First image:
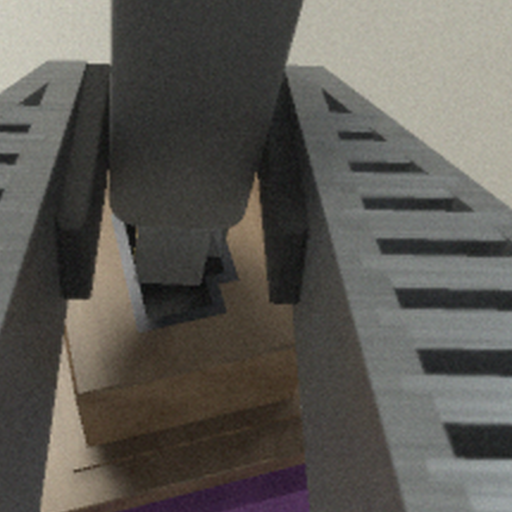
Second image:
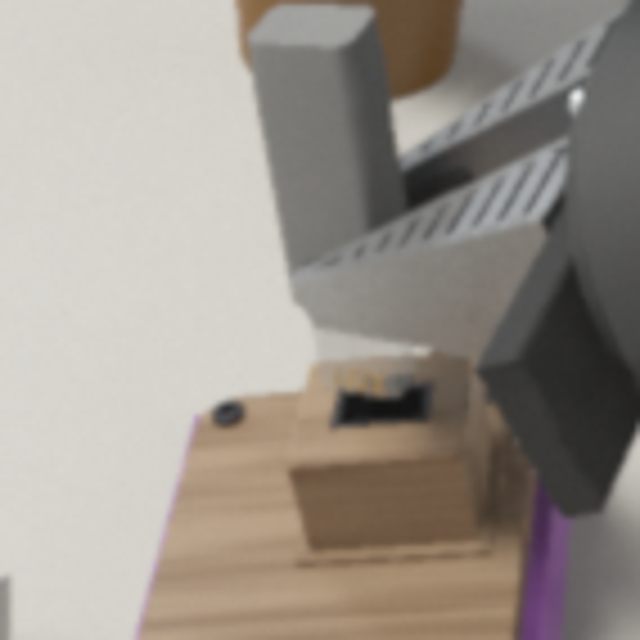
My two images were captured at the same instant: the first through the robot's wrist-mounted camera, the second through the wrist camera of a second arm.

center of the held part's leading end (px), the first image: [168, 233]
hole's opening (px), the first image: [166, 262]
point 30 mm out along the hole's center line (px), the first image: [166, 83]
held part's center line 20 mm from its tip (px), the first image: [183, 123]
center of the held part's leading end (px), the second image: [370, 380]
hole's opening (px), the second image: [382, 405]
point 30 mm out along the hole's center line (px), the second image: [341, 229]
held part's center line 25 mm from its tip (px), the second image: [344, 227]
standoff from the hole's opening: 4.2 mm
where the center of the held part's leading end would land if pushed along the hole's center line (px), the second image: [375, 404]
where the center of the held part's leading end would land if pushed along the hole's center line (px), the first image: [168, 252]

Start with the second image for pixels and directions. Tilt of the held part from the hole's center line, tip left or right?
left

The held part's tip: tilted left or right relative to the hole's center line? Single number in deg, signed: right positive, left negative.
-3

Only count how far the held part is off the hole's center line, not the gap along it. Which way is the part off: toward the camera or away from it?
Away from the camera, 0.7 mm.

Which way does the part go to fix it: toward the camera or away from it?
Toward the camera, 0.7 mm.

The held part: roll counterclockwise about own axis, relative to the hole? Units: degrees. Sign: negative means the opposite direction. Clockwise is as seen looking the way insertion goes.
-15

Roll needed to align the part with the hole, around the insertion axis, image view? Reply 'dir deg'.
ccw 15

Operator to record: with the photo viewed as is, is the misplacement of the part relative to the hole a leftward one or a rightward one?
Leftward

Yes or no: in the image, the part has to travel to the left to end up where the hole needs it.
No

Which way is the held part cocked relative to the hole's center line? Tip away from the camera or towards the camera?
towards

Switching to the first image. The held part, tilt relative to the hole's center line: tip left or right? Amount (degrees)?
4° left

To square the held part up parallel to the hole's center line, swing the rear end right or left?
left

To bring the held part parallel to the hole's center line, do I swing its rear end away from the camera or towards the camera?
away

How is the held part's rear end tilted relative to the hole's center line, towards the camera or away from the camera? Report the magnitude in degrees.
2° towards
